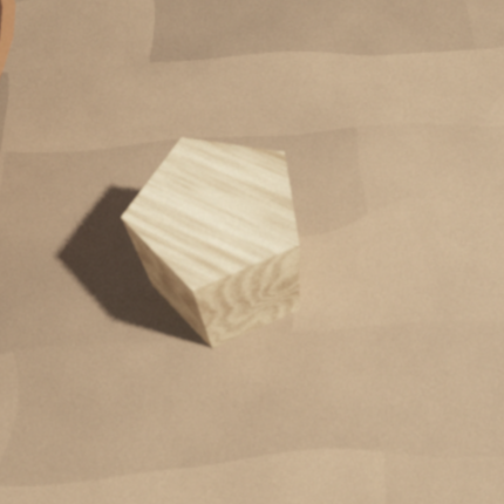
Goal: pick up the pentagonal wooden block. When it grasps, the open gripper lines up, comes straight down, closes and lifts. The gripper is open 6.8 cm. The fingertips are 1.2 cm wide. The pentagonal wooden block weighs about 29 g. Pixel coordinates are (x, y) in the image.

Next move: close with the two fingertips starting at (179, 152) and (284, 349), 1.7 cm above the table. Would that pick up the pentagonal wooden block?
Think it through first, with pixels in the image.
Way in: clear.
The fingers overlap it by 2.2 cm from their tips.
Width at the pads: 4.0 cm
Once gripped, the pads press on it head-on.
Weight: about 29 g
Center of mass: (224, 244), 0.3 cm horizontally from the middle of where it's gripped
The pads can hold that.
Answer: Yes
